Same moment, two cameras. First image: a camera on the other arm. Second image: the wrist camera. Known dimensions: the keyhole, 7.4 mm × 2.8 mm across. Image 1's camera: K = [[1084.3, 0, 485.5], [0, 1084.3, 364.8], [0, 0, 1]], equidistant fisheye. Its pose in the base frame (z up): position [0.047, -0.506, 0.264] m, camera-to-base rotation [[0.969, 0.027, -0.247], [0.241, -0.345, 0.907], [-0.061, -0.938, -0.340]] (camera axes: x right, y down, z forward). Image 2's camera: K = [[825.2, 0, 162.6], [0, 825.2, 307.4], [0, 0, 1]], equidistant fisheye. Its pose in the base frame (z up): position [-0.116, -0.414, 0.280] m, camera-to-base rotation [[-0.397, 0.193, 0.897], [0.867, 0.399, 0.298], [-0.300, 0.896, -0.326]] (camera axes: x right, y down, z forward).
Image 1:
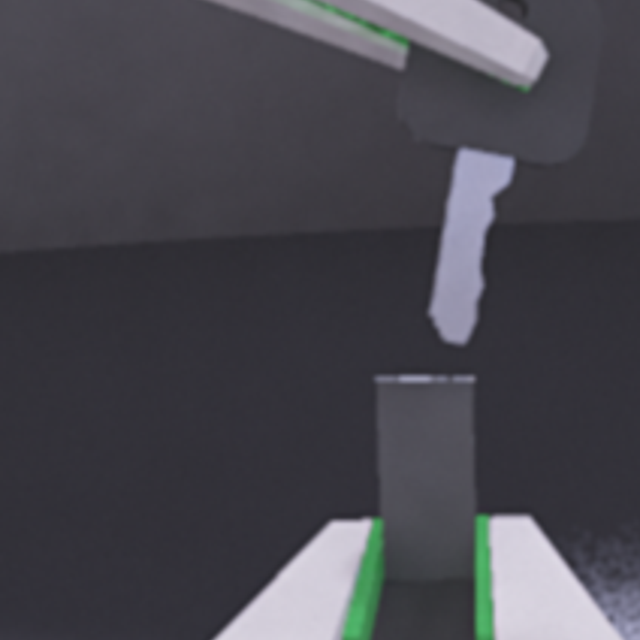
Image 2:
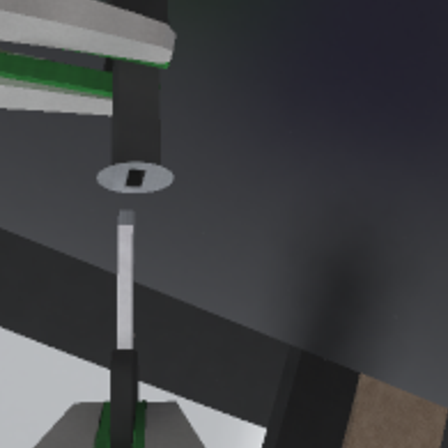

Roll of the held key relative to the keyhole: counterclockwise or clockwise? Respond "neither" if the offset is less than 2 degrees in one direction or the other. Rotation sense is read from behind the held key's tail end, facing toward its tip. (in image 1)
Counterclockwise
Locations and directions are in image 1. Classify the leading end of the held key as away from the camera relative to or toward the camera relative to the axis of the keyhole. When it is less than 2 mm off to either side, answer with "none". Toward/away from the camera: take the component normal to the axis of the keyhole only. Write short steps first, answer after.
Image 1: tip at (454, 341), keyhole at (425, 378)
Image 2: tip at (126, 211), keyhole at (135, 178)
Let g be the gap along the axis, d the offset away from image 1's camera, and s the offset to the right in image 1
s ≈ 3.8 mm
In image 1 it looks 4.5 mm out along the axis: 1.0 g + 0.03 d = 4.5
In image 2 it looks -1.5 mm across the axis (right is positive): 1.0 d - 0.09 s = -1.5
Solving: g = 4.5 mm, d = -1.2 mm
=> none
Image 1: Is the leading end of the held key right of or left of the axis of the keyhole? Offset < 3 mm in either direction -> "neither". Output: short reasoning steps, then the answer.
Tip at (454, 341), keyhole at (425, 378)
Gap along the axis ≈ 4.5 mm
Pushed straight in, it lands at (455, 378)
Its miss has a component of 30.7 px right
Scale that way ≈ 8.02 px/mm
Offset = 30.7 / 8.02 = 3.8 mm
=> Right
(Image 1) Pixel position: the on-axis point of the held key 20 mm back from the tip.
(481, 184)
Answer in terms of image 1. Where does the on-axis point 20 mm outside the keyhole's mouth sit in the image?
(421, 219)
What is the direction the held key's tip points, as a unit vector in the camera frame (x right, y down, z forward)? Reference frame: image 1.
[-0.16, 0.99, 0.01]
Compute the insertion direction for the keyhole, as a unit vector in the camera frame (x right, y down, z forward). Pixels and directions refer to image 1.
[0.03, 1.00, 0.02]
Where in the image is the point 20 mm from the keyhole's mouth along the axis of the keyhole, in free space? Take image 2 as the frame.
(136, 292)
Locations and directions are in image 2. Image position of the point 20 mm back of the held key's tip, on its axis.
(125, 328)
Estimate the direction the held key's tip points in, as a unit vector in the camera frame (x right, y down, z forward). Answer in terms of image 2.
[0.00, -1.00, 0.07]
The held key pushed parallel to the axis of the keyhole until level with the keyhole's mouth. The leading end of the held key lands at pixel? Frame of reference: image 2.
(126, 186)
